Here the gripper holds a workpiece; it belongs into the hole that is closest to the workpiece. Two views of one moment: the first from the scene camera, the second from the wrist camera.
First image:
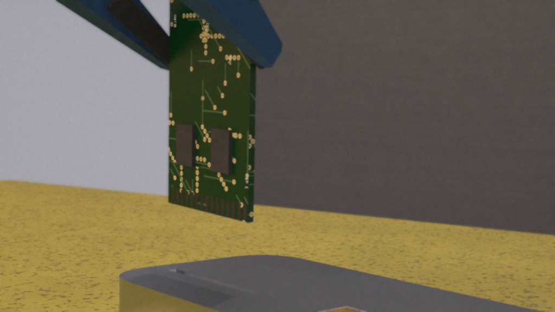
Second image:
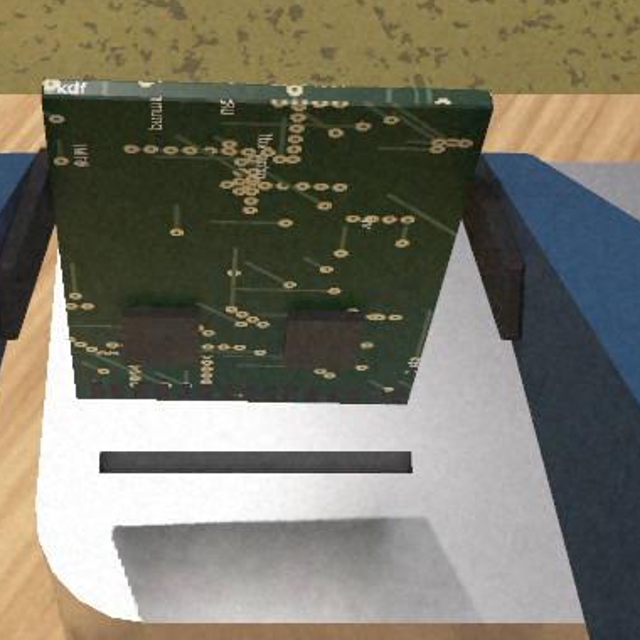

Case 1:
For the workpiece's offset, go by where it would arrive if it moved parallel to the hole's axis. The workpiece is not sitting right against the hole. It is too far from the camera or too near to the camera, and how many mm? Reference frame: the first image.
Too far from the camera, by 1 mm.
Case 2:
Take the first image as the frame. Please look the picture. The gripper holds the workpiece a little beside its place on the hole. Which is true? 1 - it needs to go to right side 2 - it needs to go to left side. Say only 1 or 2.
1
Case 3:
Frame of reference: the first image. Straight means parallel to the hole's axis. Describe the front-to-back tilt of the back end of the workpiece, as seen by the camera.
Leaning toward the camera
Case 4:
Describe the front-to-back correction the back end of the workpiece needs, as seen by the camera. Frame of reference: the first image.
Leaning away from the camera
